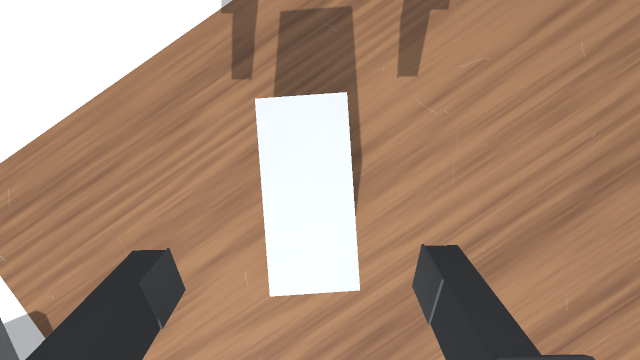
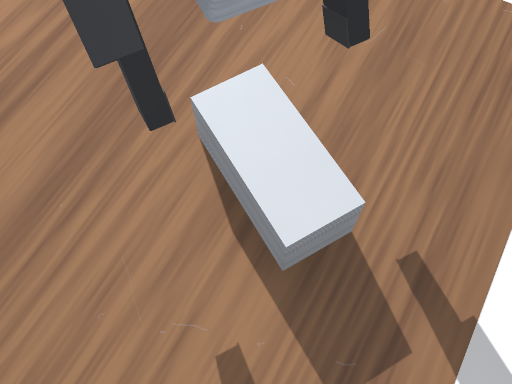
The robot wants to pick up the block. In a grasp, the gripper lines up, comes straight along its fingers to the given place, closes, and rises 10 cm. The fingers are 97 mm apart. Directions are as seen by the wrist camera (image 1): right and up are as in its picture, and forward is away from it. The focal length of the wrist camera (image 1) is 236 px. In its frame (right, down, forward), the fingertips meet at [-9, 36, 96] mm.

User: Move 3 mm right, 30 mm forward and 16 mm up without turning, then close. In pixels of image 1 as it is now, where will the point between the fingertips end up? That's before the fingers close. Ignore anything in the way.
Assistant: [307, 216]

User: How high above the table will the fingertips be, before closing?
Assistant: 42 mm

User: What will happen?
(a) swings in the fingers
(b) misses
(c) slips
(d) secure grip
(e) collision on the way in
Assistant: d

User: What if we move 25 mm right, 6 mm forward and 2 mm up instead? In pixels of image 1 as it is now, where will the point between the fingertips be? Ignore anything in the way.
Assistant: [357, 257]

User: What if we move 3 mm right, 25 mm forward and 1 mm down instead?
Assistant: [308, 251]

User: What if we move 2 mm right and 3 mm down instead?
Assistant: [302, 274]

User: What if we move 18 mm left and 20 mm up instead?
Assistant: [252, 219]

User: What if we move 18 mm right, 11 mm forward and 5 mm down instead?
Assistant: [339, 269]
